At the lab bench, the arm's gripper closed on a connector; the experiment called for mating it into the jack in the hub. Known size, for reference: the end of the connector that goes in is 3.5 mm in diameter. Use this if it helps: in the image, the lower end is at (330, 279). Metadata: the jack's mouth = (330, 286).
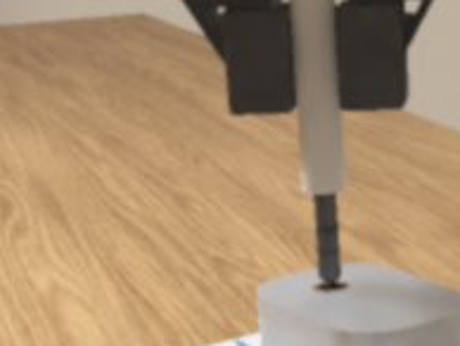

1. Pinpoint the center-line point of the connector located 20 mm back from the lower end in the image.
(322, 149)
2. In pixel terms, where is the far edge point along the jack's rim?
(330, 282)
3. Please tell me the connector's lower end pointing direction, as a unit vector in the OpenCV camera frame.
[0.05, 0.95, 0.30]
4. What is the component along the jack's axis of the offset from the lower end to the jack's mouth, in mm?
1.1
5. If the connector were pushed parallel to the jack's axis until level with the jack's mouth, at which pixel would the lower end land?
(330, 286)
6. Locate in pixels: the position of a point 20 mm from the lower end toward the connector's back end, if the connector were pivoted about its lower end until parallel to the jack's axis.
(321, 149)
